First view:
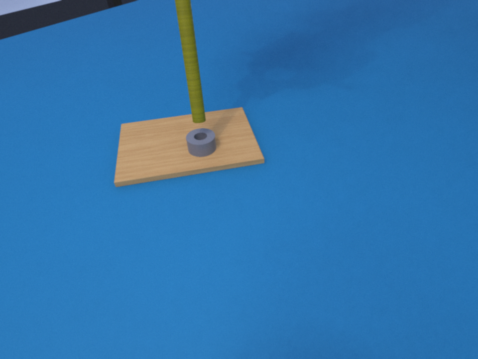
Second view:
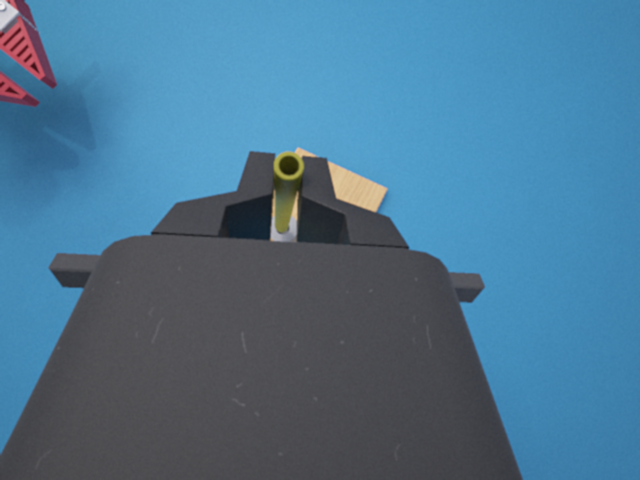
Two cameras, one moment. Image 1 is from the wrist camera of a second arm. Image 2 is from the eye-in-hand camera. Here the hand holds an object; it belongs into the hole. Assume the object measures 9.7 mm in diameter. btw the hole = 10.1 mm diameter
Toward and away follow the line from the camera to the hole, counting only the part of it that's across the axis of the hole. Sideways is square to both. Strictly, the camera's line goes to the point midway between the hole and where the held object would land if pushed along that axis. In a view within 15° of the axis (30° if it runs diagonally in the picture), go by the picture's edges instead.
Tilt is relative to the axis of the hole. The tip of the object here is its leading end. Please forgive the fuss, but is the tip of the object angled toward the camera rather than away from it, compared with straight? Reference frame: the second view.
No
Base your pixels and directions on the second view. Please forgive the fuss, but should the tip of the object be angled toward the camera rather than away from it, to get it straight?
Yes
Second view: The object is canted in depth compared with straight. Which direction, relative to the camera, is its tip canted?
Away from the camera
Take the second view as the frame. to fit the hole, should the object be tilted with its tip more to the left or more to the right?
right
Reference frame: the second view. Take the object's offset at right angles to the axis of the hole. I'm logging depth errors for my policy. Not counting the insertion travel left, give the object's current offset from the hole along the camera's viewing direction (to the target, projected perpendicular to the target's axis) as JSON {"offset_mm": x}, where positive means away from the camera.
{"offset_mm": -1.9}
